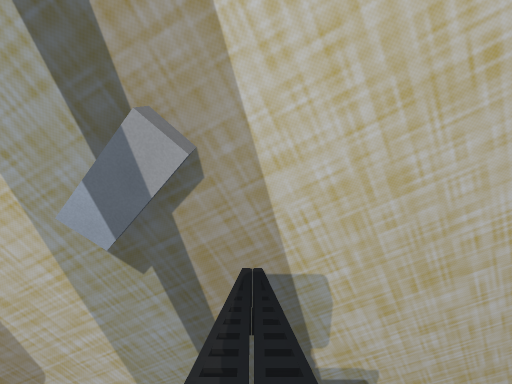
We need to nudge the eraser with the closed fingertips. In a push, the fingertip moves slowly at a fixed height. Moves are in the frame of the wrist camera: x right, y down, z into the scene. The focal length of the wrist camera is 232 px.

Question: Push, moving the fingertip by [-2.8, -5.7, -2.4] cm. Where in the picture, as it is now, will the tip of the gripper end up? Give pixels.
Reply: [165, 132]

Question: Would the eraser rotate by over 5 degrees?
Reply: Yes

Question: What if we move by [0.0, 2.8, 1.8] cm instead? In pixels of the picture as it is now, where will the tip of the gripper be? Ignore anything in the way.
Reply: [252, 318]
